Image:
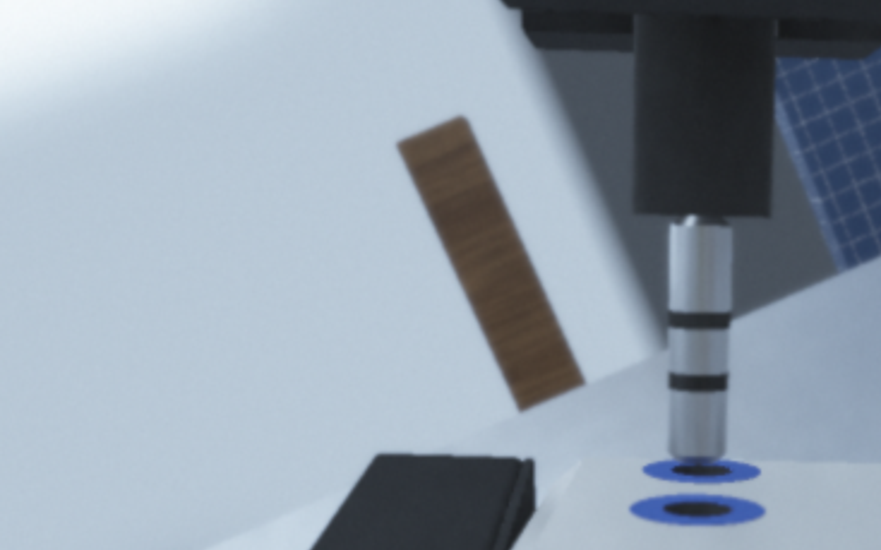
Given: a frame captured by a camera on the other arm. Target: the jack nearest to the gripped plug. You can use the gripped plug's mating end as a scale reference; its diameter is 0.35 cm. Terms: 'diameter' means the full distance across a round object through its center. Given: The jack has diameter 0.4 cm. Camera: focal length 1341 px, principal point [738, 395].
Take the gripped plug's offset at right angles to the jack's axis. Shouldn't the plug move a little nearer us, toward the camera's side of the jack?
Yes

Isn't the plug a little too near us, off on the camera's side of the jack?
No
